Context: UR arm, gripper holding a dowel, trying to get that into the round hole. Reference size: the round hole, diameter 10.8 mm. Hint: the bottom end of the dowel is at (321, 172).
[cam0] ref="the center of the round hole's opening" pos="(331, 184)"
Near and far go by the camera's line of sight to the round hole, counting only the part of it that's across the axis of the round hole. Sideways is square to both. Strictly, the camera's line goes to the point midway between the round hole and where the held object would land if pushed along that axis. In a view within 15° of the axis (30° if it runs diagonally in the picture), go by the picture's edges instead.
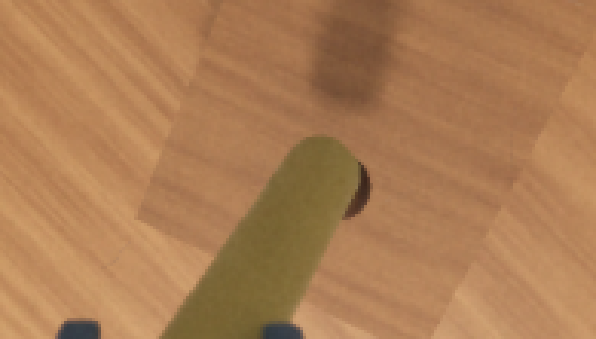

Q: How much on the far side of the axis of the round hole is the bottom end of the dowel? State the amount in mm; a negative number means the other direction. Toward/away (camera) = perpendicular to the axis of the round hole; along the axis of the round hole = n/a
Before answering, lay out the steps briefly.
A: Tip at (321, 172), round hole at (331, 184)
Gap along the axis ≈ 8.1 mm
Pushed straight in, it lands at (332, 151)
Its miss has a component of 30.5 px toward the camera
Scale that way ≈ 6.67 px/mm
Offset = 30.5 / 6.67 = 4.6 mm
Answer: -4.6

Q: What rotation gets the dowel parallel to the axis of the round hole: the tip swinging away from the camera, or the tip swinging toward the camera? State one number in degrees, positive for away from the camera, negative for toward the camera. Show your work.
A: If it were straight, the dowel would be seen about 24° from end-on
It's seen about 21° from end-on
Its tail end leans 24 - 21 = 3° toward the camera, so its tip points away from the camera
Answer: -3
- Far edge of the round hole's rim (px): (316, 216)
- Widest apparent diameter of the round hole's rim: 79 px
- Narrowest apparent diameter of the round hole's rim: 71 px
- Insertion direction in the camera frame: [0.28, -0.30, 0.91]
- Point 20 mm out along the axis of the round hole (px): (302, 245)
